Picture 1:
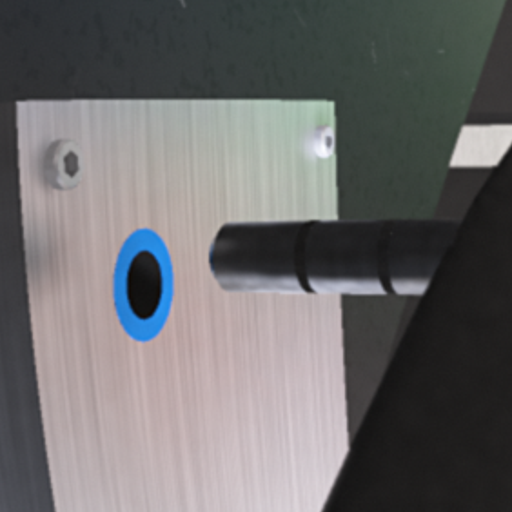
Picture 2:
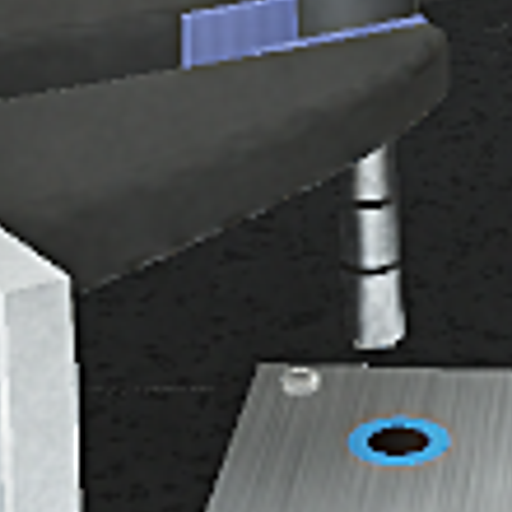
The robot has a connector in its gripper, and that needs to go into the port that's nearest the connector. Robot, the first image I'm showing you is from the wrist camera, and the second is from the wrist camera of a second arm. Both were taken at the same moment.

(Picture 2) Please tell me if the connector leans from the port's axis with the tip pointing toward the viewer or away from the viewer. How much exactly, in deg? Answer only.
toward, 1 degree
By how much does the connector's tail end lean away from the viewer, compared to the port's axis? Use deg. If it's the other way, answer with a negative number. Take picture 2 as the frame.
1
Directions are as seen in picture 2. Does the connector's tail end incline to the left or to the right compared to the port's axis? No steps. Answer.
left
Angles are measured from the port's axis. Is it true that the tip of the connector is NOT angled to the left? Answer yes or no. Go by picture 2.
yes
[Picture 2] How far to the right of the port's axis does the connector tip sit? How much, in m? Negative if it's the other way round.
-0.0022
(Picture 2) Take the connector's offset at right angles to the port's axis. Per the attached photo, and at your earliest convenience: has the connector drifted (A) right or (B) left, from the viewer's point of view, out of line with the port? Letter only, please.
B
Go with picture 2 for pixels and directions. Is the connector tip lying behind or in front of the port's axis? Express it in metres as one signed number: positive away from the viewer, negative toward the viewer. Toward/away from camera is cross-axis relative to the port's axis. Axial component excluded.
0.0034
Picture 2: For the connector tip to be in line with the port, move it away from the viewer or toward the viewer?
toward
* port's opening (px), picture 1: (144, 285)
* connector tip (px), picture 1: (221, 257)
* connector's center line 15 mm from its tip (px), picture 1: (373, 256)
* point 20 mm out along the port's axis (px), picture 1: (331, 287)
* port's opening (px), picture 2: (398, 441)
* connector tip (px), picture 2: (375, 341)
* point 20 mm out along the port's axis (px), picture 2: (395, 271)
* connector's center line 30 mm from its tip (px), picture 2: (361, 78)
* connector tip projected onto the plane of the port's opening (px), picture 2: (377, 427)
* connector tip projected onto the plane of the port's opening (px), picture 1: (127, 257)
